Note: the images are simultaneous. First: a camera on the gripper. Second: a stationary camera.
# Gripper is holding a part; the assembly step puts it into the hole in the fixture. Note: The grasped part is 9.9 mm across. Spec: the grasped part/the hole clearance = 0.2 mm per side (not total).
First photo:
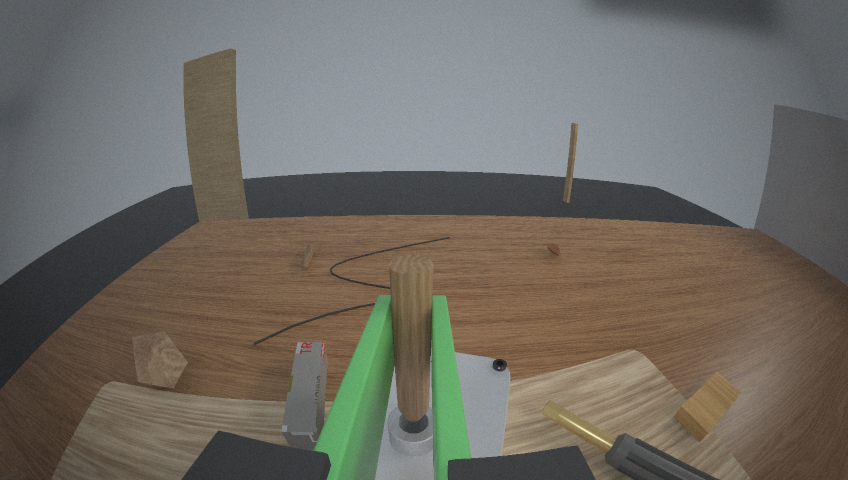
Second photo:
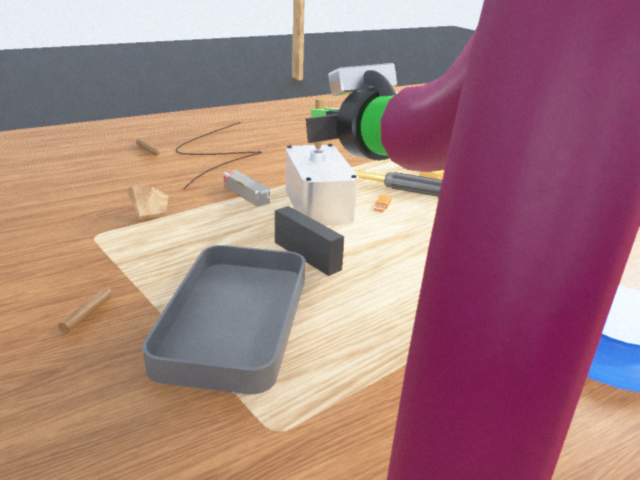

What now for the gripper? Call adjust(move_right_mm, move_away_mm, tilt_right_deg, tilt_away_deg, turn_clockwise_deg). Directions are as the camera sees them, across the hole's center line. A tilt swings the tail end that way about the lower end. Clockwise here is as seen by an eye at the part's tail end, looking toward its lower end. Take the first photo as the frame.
adjust(-0.1, 0.0, 0, 0, 0)
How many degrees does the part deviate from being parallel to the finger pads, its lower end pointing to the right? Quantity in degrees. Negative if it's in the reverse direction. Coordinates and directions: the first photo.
-1
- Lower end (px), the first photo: x=413, y=415
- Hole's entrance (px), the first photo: x=413, y=421
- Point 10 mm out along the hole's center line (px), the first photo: x=413, y=404
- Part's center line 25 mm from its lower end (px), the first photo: x=412, y=364
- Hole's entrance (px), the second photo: x=317, y=151
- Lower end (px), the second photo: x=318, y=148
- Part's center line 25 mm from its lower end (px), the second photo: x=318, y=127
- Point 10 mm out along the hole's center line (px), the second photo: x=318, y=143
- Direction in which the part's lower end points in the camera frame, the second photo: [-0.04, 0.88, 0.47]
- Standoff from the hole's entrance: 3.4 mm
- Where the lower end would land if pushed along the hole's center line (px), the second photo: x=317, y=151
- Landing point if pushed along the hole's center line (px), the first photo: x=413, y=421
